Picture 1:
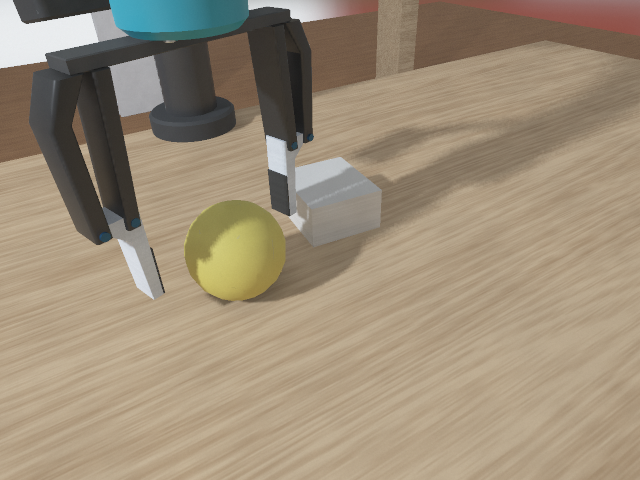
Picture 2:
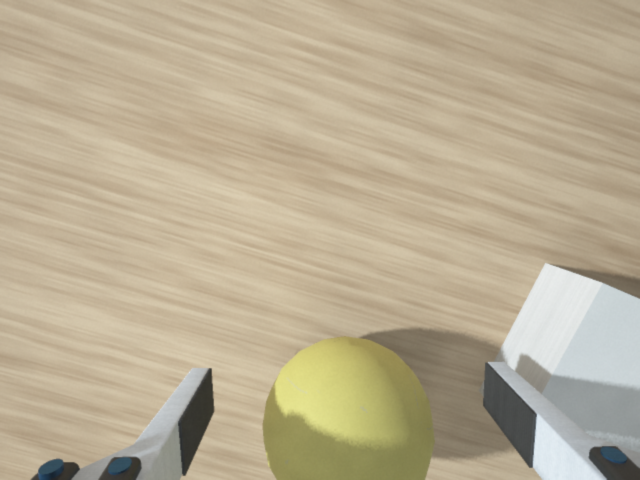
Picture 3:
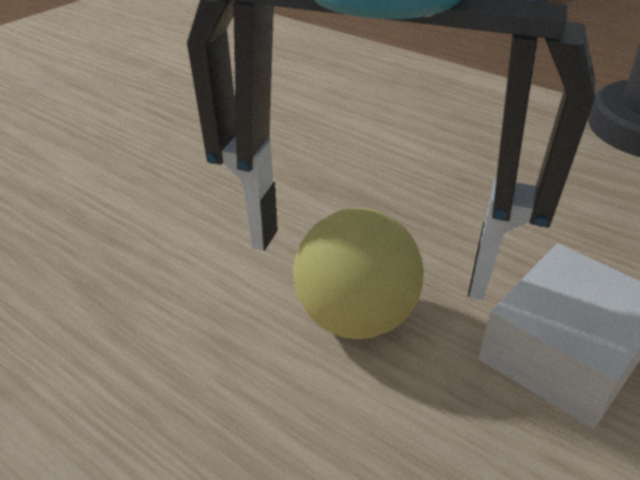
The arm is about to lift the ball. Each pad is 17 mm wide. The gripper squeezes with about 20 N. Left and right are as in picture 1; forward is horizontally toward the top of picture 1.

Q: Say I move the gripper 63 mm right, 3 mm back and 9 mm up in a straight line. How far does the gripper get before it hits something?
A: About 9 mm
